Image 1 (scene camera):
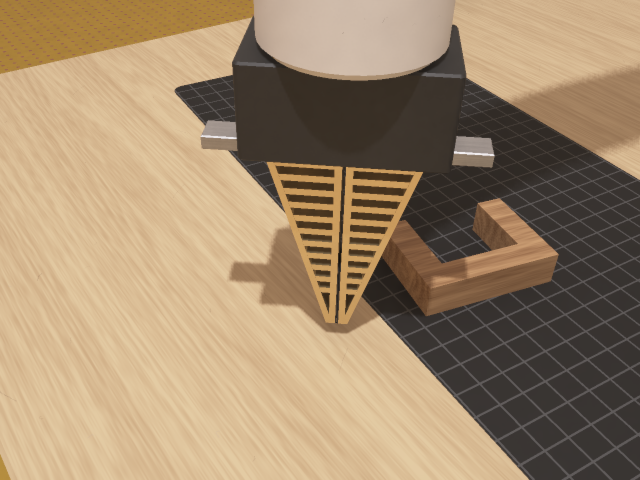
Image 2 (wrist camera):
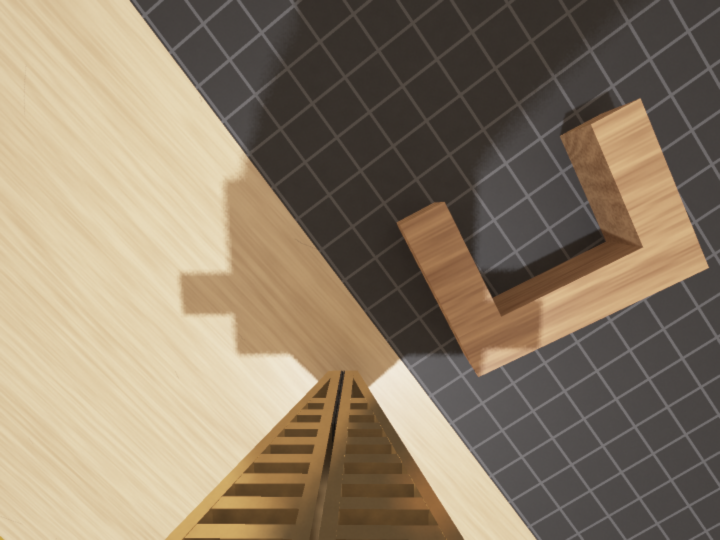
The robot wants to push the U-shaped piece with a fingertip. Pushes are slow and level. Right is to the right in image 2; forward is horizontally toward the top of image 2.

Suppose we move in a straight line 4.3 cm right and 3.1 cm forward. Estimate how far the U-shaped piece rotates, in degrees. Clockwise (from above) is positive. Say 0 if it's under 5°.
0
